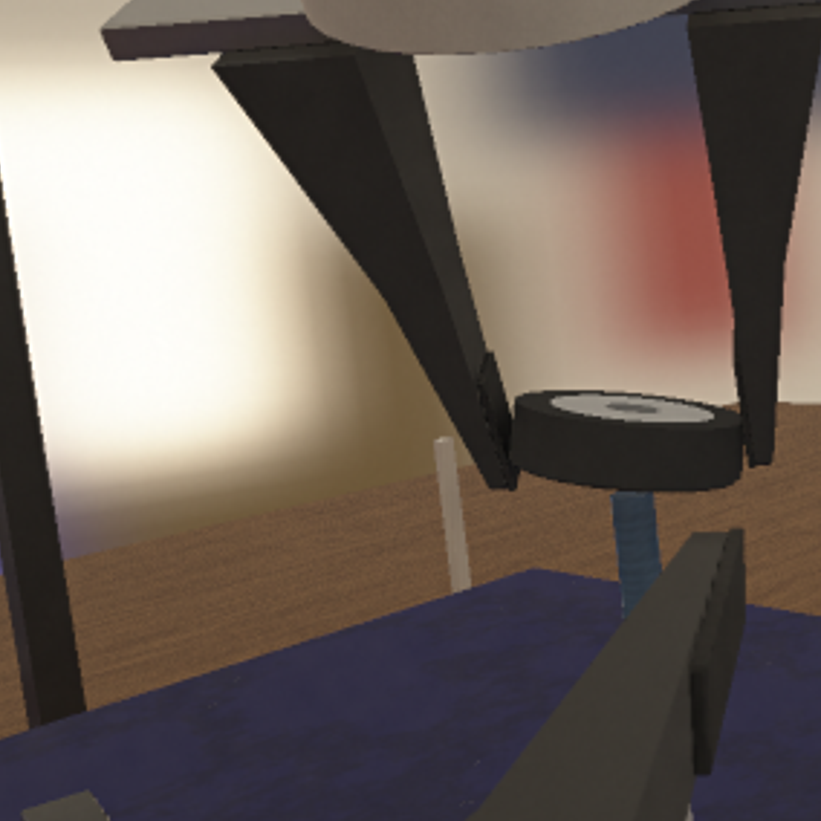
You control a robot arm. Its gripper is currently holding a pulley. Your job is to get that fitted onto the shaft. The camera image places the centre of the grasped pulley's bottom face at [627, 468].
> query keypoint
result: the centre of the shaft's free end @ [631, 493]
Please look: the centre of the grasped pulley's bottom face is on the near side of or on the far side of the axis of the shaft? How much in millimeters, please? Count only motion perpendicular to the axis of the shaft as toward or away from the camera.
Can't tell exactly from this view: probably between 9.0 mm to the near side and 5.0 mm to the far side. I'd look again from closer, or from another side.
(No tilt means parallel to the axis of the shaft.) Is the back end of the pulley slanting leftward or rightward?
It slants rightward.
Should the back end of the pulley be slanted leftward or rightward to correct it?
It should be slanted leftward.
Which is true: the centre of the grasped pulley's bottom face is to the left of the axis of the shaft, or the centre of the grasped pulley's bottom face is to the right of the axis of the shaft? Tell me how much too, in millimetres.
left, 0.4 mm
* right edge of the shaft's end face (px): [653, 490]
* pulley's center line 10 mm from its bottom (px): [631, 422]
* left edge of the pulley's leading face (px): [508, 459]
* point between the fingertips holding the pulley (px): [634, 463]
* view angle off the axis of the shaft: 79 deg
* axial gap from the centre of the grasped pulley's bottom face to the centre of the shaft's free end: 6.7 mm
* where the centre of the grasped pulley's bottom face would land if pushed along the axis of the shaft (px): [630, 499]
